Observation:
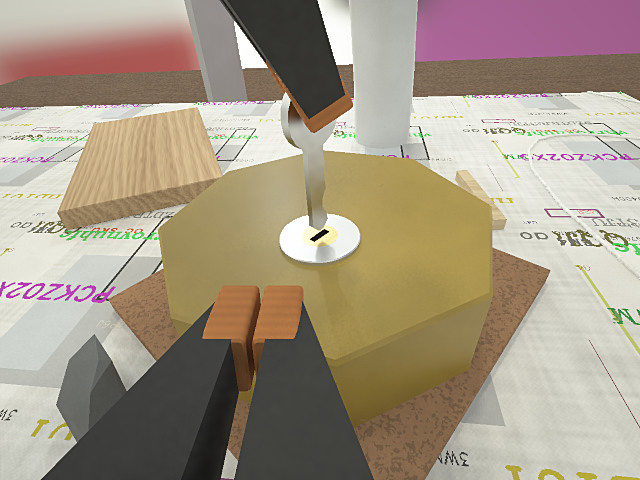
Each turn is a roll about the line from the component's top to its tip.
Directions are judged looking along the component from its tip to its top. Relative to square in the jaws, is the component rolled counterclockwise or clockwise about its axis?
Clockwise
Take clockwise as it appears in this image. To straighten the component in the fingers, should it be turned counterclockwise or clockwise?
Clockwise
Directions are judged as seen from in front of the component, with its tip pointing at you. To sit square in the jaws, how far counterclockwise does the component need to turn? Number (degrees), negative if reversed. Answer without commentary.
30
